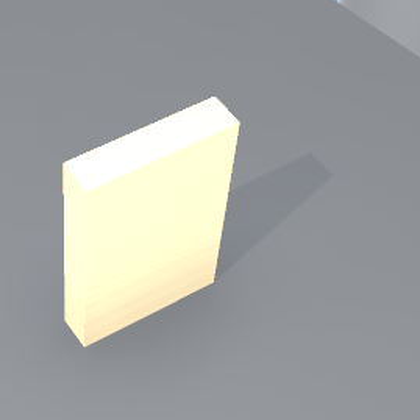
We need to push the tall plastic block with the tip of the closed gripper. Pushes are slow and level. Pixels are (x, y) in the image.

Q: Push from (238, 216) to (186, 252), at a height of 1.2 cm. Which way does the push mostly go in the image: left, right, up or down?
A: left

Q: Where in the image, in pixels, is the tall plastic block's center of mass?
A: (145, 228)

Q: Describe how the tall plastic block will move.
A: It slides along with almost no turn.
